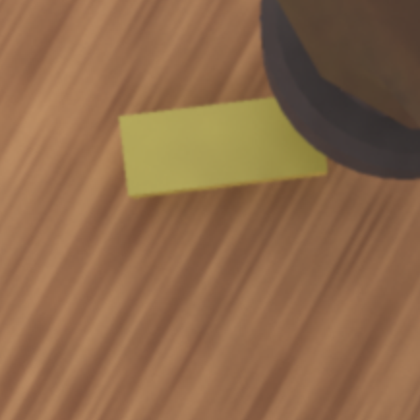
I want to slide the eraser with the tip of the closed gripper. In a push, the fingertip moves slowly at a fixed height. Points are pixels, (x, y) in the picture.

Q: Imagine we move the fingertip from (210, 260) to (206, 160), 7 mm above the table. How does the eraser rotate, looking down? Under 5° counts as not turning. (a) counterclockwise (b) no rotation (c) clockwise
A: c
